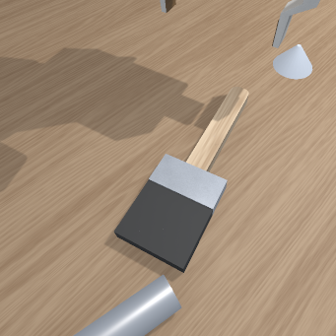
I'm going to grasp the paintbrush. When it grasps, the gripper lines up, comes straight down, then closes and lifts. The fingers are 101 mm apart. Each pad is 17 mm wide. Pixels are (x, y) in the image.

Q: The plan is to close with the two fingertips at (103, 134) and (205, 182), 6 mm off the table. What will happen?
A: A finger hits the paintbrush on the way in.
